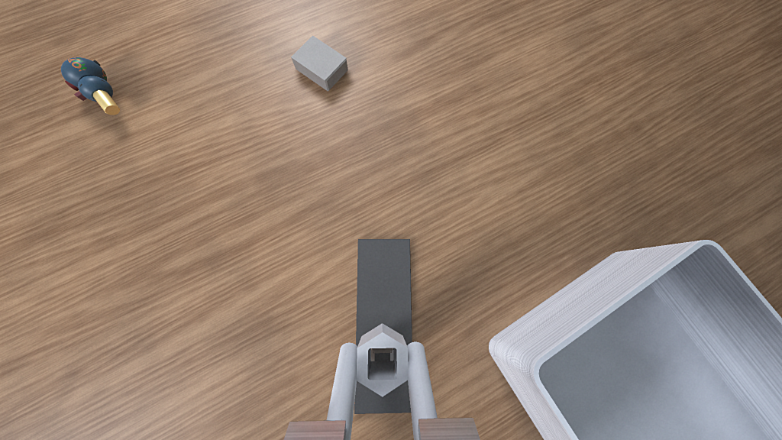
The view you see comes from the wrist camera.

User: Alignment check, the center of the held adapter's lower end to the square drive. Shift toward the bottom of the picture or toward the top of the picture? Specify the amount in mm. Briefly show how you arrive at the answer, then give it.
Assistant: Leading end at (382, 348), square drive at (382, 361)
Gap along the axis ≈ 0.2 mm
Pushed straight on, it lands at (382, 348)
Its miss has a component of 13.1 px toward the top of the picture
Scale that way ≈ 1.94 px/mm
Offset = 13.1 / 1.94 = 6.8 mm
So: down, 6.8 mm
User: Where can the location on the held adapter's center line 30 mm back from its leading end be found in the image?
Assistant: (382, 362)
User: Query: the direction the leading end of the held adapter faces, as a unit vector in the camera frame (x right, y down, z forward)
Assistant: [-0.03, 0.23, 0.97]
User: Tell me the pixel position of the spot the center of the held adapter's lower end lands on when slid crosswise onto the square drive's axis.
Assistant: (382, 361)
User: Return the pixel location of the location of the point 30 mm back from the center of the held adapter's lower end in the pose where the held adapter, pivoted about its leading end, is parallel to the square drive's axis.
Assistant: (382, 362)
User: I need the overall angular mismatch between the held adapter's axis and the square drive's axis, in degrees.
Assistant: 0°
